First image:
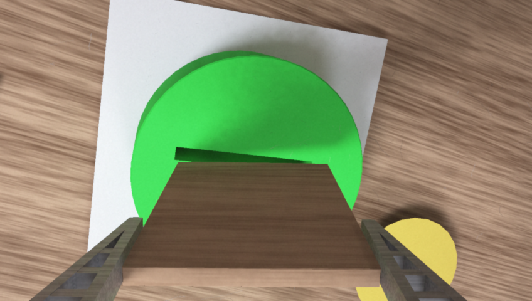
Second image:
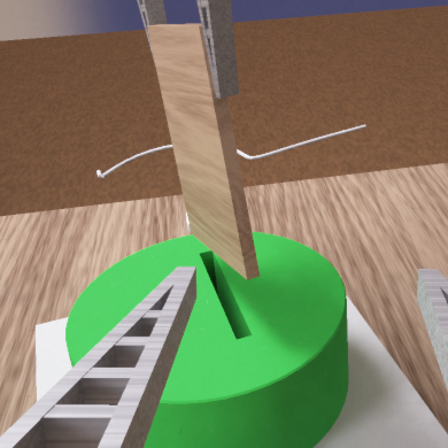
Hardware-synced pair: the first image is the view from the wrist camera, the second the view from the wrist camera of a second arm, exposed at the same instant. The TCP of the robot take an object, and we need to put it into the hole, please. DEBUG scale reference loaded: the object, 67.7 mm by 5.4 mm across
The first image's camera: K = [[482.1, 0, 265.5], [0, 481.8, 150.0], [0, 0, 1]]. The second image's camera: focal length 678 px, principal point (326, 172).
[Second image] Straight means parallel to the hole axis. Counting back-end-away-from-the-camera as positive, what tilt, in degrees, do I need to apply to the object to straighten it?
-10 degrees

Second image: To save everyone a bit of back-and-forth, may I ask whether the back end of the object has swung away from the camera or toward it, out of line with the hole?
Away

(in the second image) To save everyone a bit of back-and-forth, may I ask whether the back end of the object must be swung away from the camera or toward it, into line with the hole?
Toward

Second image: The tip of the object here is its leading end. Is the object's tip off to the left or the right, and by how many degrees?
The right, 4°

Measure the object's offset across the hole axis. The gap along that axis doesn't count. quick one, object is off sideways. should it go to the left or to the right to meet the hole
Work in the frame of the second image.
to the left

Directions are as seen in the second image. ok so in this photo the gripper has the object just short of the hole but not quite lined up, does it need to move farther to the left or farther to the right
farther to the left

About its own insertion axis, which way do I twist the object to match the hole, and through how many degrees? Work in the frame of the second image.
Clockwise, through 8 degrees.

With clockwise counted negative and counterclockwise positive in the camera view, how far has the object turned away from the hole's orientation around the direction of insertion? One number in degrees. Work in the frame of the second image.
+8°
